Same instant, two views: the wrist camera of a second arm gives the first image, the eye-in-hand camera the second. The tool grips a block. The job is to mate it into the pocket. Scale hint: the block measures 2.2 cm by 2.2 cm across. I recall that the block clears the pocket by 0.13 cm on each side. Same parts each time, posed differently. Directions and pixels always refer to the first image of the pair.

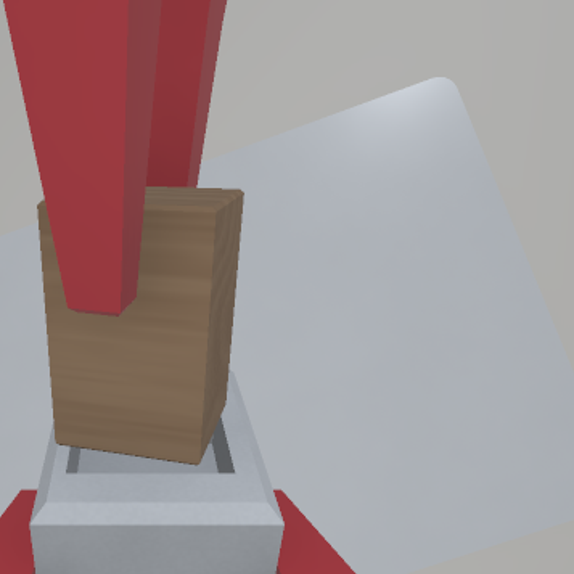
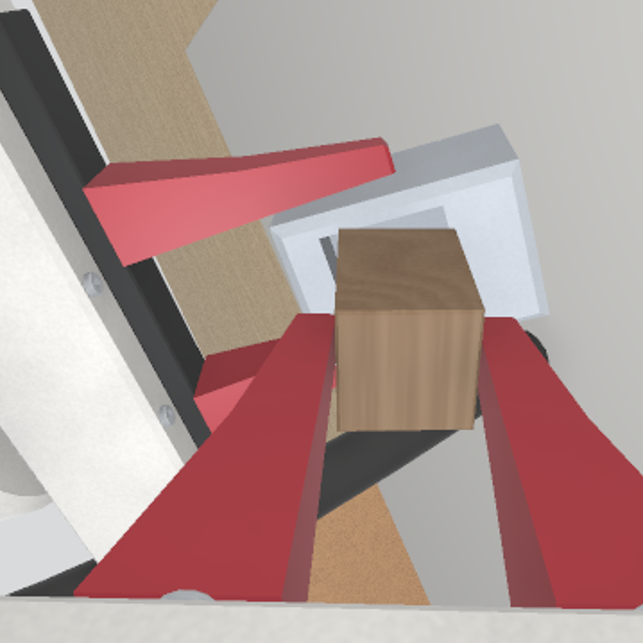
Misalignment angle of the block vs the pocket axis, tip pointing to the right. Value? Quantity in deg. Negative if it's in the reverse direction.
0
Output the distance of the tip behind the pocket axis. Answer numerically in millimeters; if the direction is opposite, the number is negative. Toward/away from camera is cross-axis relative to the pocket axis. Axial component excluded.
-0.3
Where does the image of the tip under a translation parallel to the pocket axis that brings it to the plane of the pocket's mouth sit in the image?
(146, 432)

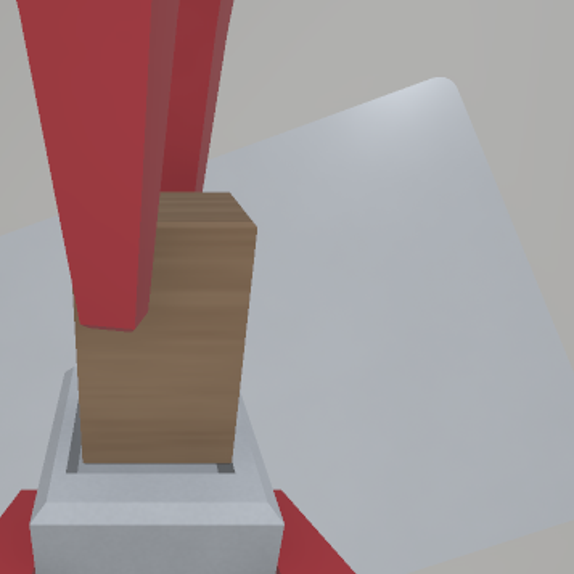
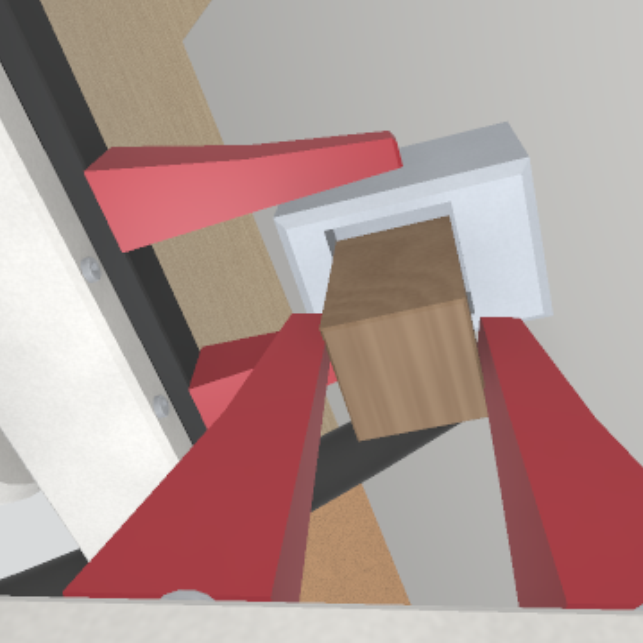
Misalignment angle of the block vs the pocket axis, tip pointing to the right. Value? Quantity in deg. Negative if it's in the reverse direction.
0
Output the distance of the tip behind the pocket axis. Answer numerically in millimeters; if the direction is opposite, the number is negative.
0.5
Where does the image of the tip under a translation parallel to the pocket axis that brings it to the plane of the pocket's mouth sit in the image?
(155, 429)

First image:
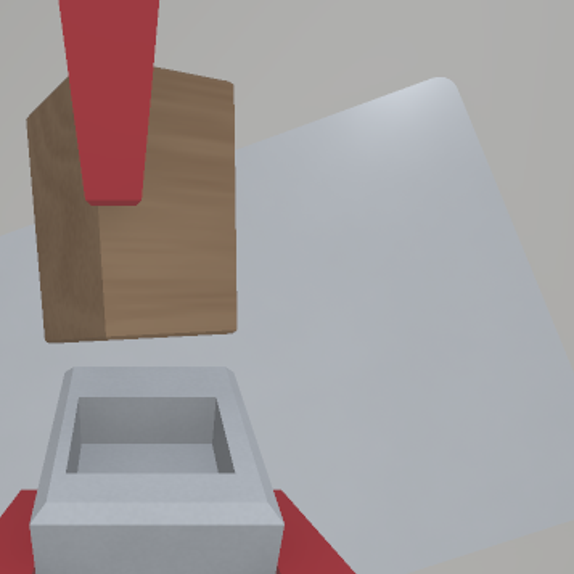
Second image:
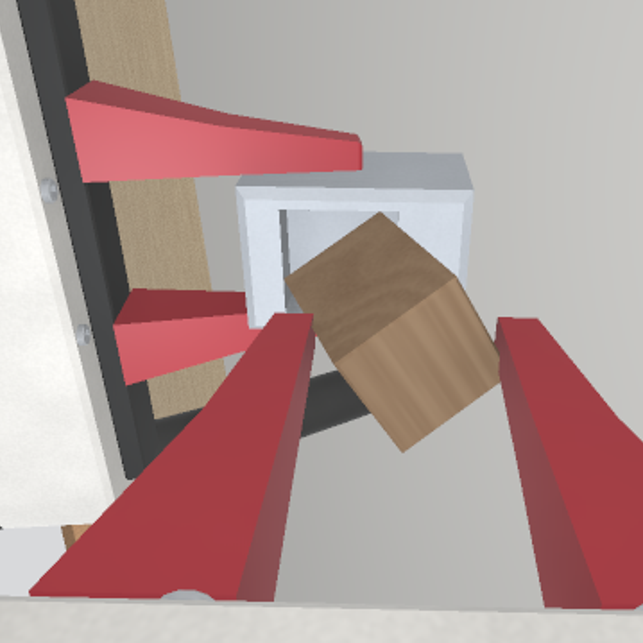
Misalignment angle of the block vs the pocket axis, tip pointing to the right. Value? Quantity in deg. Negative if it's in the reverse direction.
3
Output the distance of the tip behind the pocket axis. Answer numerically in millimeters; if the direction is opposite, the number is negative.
5.0
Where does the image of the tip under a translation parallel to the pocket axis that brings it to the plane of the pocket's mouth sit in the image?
(136, 416)

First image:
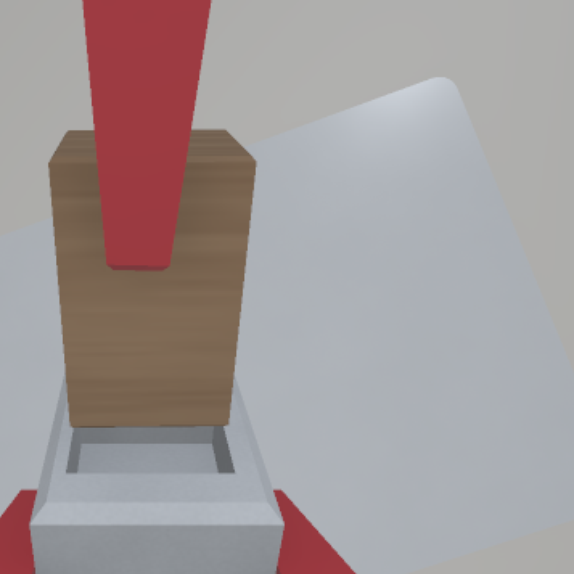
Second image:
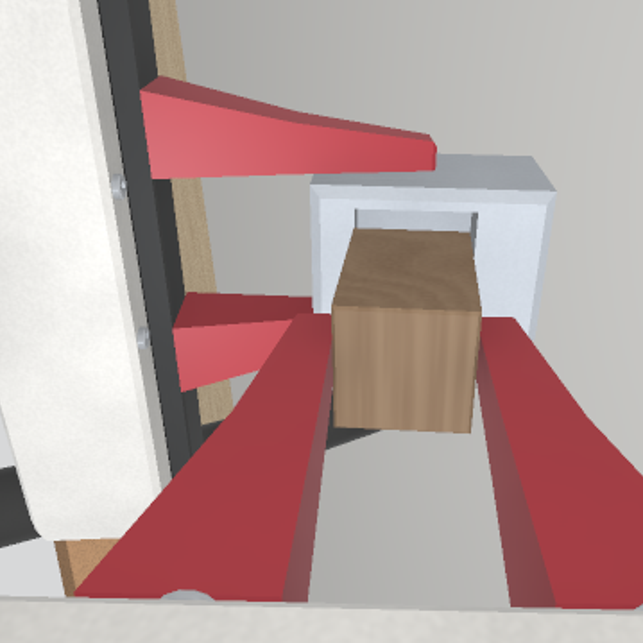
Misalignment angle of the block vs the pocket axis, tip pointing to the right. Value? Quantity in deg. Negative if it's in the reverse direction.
0
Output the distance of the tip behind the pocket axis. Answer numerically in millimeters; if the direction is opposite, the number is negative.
-1.0
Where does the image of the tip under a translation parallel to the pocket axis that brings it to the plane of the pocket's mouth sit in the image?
(146, 434)

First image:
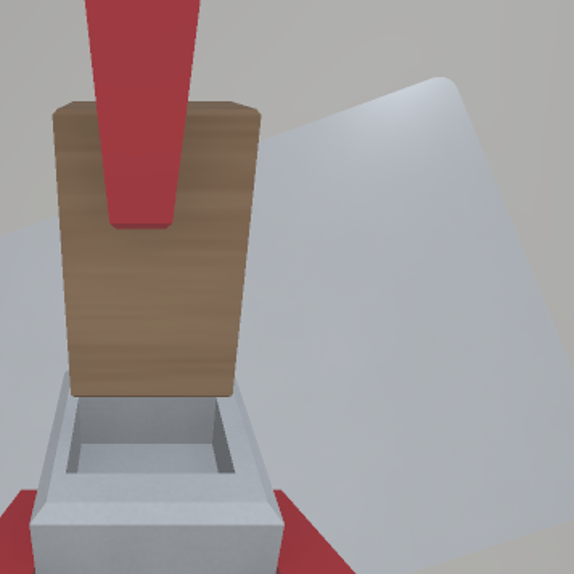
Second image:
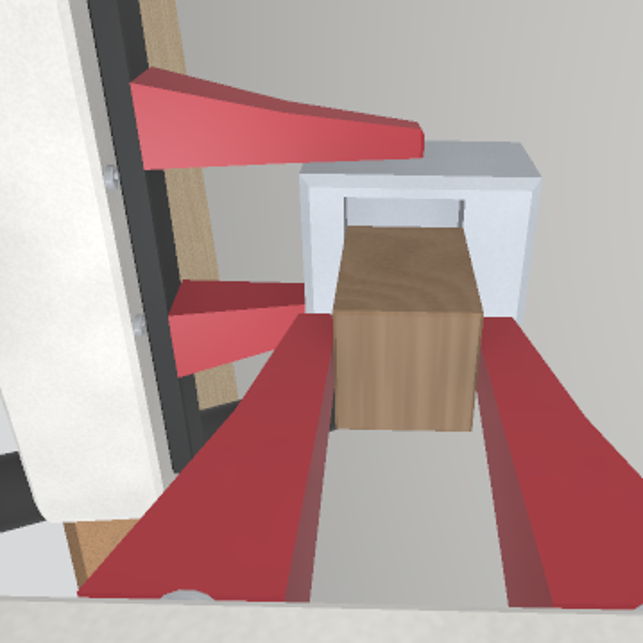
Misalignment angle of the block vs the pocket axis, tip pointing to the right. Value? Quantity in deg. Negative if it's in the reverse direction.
0
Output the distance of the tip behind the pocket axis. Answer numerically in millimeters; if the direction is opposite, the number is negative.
0.0
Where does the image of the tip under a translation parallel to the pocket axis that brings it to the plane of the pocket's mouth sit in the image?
(148, 431)
